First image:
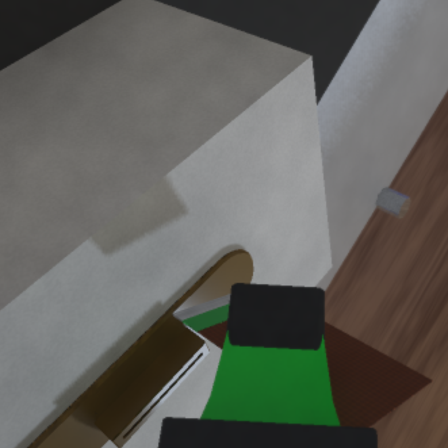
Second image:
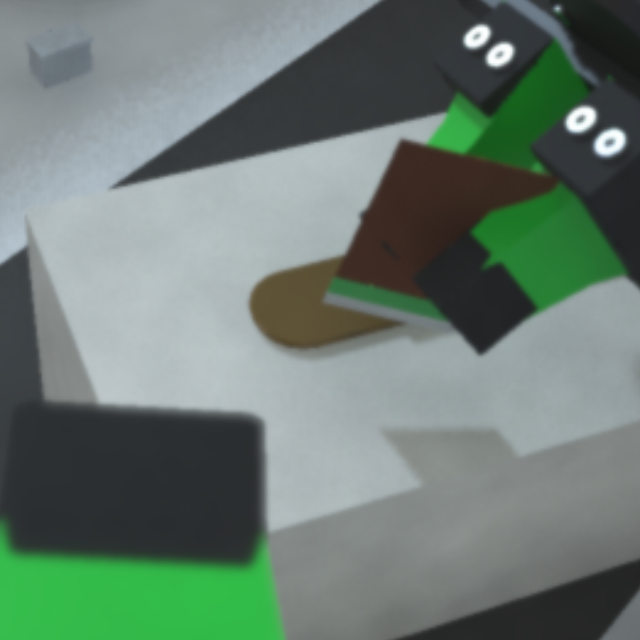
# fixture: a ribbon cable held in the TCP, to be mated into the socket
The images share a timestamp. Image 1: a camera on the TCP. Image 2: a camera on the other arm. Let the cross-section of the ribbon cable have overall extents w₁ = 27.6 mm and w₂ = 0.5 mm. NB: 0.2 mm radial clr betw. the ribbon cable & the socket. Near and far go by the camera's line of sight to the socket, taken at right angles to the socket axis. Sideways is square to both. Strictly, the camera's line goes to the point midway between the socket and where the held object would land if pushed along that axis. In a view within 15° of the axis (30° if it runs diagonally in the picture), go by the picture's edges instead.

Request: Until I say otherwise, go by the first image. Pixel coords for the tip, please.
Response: (217, 298)

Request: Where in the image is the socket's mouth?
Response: (164, 393)

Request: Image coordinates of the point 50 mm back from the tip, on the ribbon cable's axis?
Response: (376, 395)

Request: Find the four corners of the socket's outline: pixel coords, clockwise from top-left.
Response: (200, 353), (201, 355), (125, 437), (124, 435)

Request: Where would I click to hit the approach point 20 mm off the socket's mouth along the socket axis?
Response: (218, 440)

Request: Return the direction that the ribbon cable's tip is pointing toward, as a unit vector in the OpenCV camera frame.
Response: [-0.71, -0.26, 0.65]

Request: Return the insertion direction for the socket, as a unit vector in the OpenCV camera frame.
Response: [-0.77, -0.40, 0.49]

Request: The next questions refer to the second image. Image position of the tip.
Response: (387, 317)

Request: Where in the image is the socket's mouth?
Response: (440, 238)

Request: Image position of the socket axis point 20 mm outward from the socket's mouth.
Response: (460, 171)

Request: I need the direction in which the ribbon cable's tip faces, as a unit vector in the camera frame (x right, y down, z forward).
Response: [-0.11, 0.42, 0.90]

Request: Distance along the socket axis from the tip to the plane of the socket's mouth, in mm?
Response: 3 mm

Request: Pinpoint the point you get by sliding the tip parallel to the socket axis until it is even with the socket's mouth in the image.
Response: (384, 326)

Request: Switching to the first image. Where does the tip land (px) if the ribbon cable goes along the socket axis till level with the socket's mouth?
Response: (209, 292)

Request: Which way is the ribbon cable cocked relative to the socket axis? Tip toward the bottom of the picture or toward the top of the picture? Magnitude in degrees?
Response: Down, 1°

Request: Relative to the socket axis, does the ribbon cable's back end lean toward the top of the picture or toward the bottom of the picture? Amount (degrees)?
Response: Up, 1°

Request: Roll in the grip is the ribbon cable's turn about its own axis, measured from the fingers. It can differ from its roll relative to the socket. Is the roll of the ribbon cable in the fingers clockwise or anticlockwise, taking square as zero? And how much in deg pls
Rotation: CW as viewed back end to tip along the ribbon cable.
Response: Clockwise, 30°

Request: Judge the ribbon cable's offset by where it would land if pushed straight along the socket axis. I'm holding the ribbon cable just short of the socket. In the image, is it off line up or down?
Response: up

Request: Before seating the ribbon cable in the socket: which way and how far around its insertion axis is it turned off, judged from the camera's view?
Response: clockwise 31°

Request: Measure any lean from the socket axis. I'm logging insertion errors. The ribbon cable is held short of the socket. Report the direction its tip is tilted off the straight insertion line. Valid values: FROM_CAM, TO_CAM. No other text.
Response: FROM_CAM

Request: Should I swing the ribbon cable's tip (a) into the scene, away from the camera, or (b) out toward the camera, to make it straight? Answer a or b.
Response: b

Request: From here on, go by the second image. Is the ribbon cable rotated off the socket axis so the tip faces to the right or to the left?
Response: Left

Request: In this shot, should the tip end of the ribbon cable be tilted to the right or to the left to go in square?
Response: It should be tilted to the right.
